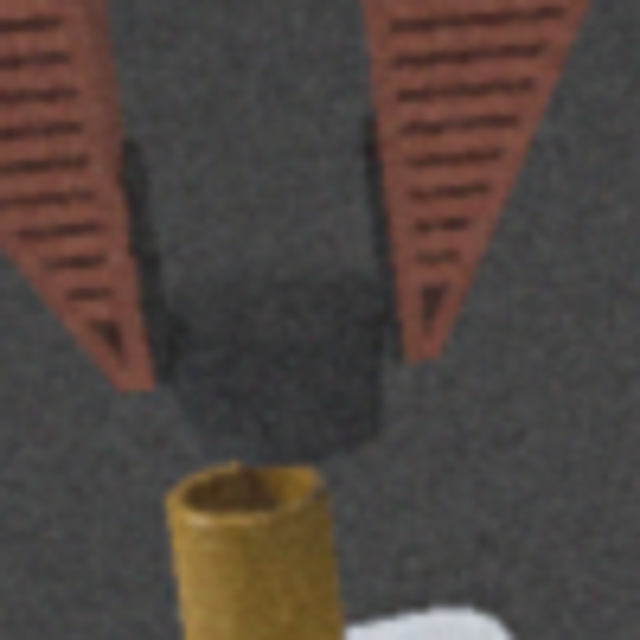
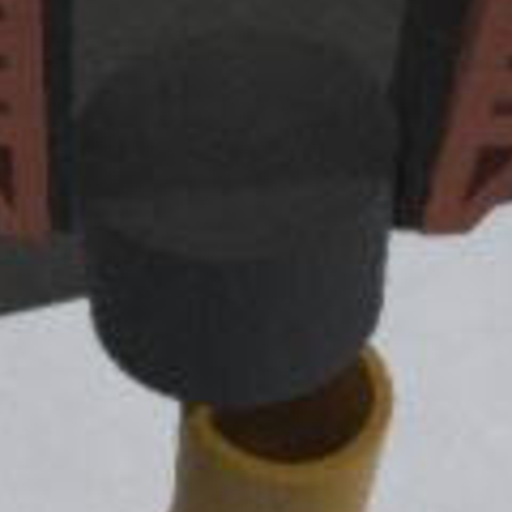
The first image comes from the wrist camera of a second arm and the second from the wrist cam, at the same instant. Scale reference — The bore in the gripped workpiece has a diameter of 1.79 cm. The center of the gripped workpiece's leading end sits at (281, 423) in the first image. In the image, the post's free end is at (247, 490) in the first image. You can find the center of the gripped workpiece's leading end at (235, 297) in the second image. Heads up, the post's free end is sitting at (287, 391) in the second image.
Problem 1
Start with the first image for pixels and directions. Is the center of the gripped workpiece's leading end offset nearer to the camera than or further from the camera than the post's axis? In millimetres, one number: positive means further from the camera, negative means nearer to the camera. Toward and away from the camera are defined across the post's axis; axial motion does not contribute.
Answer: -3

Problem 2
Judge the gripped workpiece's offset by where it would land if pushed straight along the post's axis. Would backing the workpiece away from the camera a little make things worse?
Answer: No

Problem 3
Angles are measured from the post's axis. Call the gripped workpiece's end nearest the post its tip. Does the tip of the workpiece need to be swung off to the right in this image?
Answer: Yes.

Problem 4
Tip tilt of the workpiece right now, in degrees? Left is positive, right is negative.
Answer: +4°

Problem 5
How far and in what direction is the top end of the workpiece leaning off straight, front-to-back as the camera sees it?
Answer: 5° toward the camera

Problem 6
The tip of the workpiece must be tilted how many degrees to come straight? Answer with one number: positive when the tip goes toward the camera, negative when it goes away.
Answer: +5°

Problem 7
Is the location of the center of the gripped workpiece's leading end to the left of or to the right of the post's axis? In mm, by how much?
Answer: Right, 4 mm
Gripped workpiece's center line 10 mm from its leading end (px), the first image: (278, 336)
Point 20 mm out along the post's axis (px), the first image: (224, 313)
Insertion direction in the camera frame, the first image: [0.03, 0.92, 0.39]
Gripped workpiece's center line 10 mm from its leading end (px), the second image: (233, 190)
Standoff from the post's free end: 8 mm
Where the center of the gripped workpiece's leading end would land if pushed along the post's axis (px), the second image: (228, 366)
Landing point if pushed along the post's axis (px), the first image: (290, 494)
